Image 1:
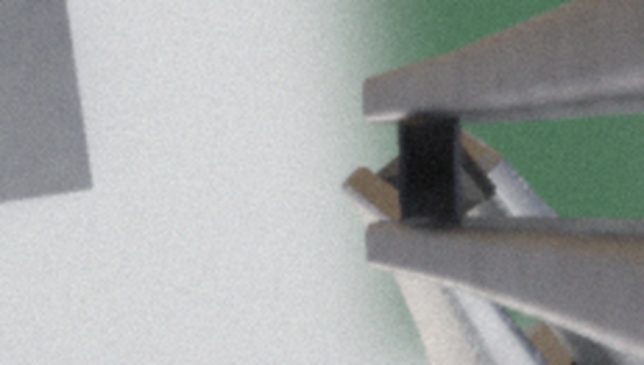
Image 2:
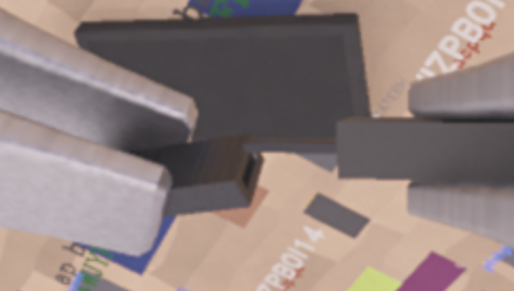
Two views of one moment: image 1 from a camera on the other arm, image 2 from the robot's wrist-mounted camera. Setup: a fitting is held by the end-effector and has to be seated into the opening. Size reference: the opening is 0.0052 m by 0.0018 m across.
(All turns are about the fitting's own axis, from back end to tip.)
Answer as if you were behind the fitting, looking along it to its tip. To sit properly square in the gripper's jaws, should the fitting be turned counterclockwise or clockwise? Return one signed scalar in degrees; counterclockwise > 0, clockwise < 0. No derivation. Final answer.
-6.5
